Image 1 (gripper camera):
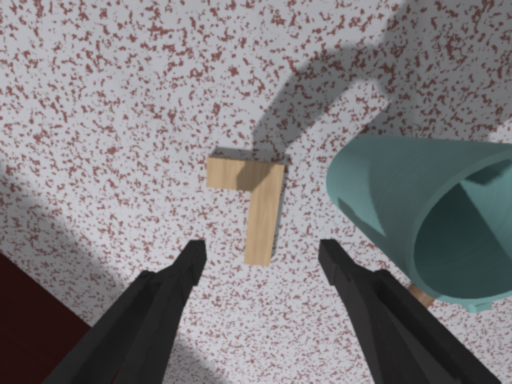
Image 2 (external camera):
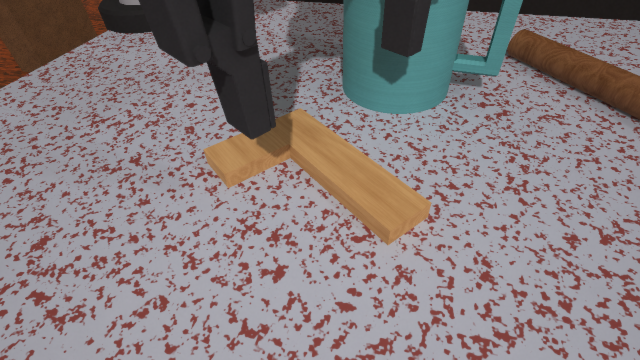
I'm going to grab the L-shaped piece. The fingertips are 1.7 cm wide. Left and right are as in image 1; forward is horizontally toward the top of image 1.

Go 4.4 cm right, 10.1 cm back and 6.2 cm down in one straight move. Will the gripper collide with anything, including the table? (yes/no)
yes
